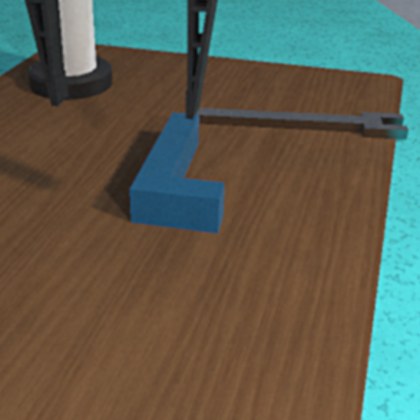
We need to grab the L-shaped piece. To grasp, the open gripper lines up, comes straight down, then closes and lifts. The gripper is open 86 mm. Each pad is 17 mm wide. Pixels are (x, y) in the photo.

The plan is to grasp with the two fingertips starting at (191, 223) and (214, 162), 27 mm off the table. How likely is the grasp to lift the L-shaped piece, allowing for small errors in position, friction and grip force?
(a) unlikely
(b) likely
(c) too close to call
c
